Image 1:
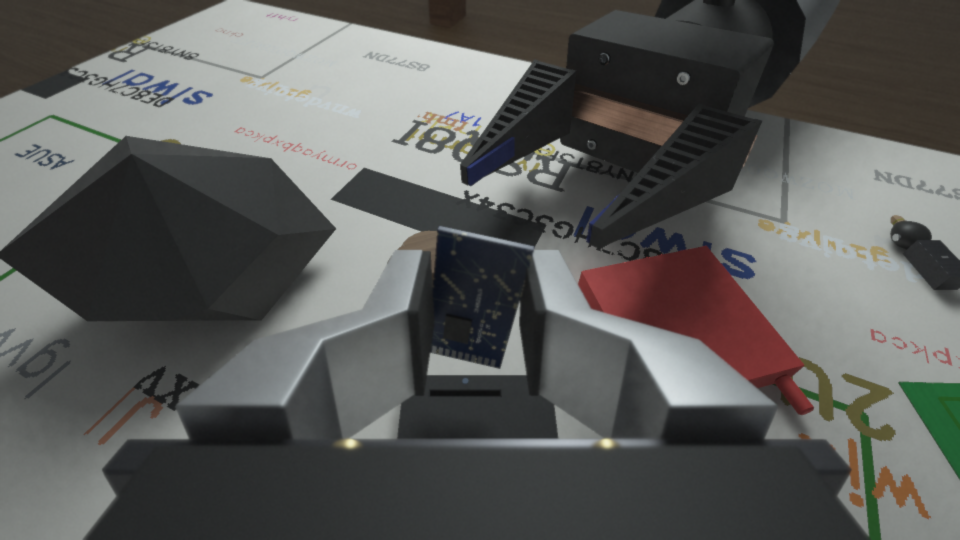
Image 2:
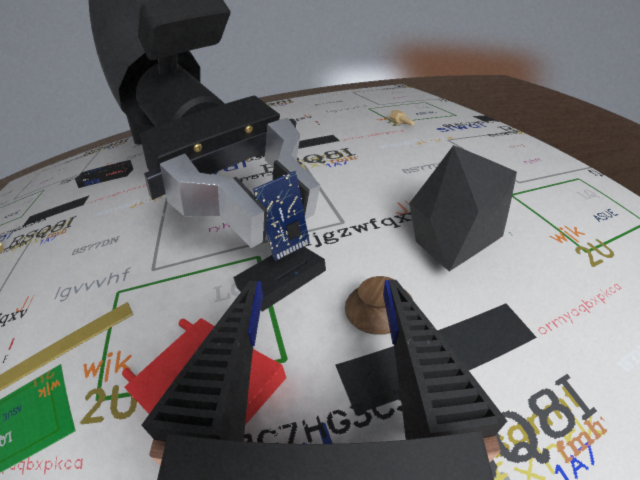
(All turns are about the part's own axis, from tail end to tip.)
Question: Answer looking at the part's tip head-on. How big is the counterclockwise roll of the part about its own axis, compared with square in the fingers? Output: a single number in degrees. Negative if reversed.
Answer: 10.7
